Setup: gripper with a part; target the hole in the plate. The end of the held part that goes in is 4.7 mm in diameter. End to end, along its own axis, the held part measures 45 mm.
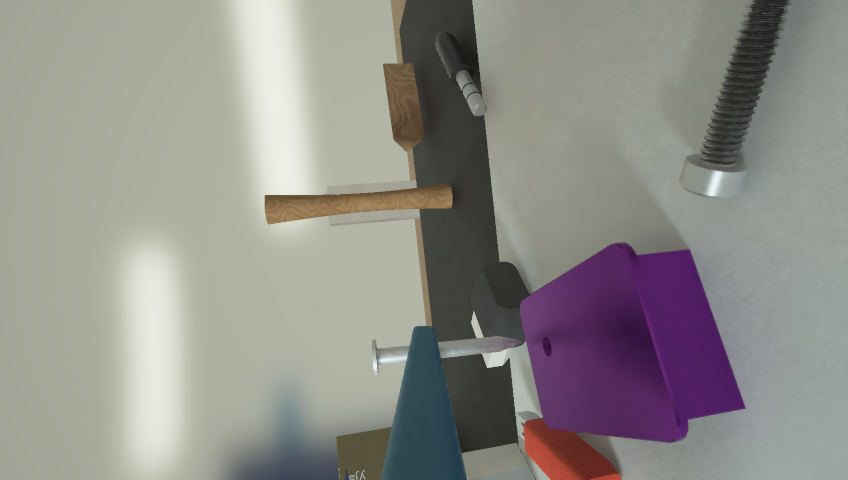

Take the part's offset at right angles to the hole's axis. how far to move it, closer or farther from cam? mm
closer, 14 mm
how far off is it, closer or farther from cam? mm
farther, 14 mm
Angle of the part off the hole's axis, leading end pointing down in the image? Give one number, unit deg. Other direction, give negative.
+2
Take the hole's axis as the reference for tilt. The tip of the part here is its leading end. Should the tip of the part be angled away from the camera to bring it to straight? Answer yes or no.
yes
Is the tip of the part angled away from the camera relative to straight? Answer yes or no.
no
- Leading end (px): (521, 341)
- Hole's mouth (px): (547, 346)
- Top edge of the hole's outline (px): (545, 336)
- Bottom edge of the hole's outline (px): (549, 356)
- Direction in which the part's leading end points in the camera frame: [0.99, -0.09, 0.08]
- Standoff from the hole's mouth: 2 mm
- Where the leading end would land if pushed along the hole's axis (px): (526, 340)
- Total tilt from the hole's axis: 7°
